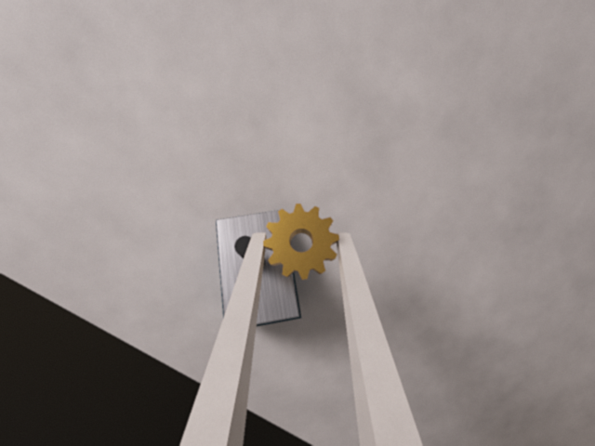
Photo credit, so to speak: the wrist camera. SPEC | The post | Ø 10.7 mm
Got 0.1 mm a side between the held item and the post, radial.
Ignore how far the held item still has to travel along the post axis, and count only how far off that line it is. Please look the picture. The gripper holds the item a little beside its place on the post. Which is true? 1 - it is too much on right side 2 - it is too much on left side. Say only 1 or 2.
1
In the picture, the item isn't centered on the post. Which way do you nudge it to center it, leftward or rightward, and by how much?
Leftward, 29.0 mm
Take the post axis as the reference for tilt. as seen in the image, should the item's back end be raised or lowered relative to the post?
it should be raised.
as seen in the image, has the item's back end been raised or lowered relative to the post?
it's been lowered.
